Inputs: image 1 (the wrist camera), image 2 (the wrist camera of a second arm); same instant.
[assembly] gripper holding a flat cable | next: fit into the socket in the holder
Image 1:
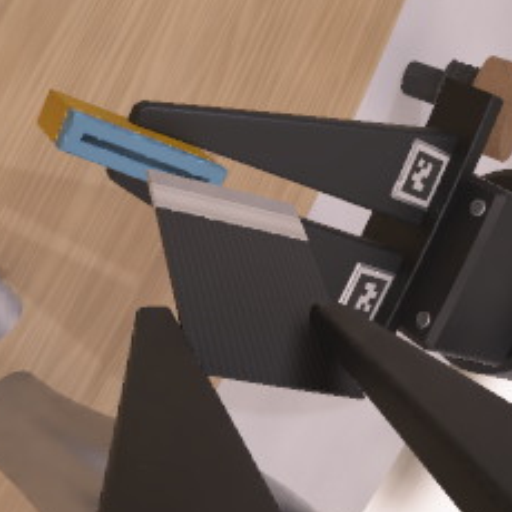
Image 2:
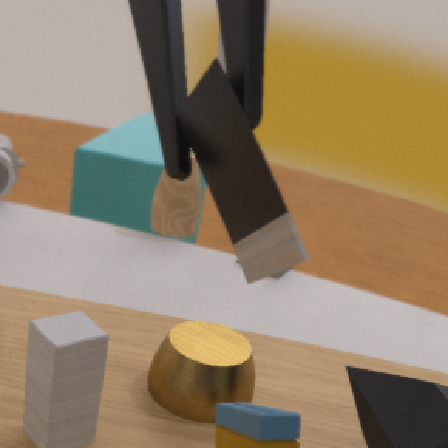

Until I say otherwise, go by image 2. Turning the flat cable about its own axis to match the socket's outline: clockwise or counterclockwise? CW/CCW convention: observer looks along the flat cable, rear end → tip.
clockwise
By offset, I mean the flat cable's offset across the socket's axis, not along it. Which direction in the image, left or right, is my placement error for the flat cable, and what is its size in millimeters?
Right, 5.3 mm
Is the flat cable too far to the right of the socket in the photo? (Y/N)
Y
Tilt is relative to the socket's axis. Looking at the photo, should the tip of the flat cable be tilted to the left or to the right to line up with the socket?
To the left.
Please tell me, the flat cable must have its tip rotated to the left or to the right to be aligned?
To the left.
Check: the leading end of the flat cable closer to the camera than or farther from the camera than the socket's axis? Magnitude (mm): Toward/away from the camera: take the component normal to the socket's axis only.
closer, 1.4 mm
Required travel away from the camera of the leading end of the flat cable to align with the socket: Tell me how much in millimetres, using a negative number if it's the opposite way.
1.4
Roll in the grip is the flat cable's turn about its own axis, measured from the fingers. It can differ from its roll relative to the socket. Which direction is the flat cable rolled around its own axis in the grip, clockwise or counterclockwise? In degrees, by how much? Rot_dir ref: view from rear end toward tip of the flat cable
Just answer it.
clockwise, 15°
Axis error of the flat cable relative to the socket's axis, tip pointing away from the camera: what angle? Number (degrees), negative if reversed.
7
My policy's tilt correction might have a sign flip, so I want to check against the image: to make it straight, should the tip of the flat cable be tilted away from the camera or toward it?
The tip should be tilted toward the camera.
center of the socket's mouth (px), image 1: (147, 161)
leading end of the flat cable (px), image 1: (222, 189)
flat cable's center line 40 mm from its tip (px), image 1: (274, 359)
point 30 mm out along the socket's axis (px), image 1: (199, 209)
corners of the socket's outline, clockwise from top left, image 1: (84, 133), (209, 180), (206, 187), (80, 140)
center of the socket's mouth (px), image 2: (253, 407)
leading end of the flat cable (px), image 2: (275, 273)
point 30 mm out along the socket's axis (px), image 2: (252, 270)
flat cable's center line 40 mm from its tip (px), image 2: (203, 107)
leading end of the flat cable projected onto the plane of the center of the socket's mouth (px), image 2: (277, 407)
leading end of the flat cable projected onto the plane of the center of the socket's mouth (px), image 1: (168, 145)
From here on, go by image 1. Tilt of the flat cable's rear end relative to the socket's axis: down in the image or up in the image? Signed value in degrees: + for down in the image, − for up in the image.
20
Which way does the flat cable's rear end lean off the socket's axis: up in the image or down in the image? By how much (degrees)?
down, 20°
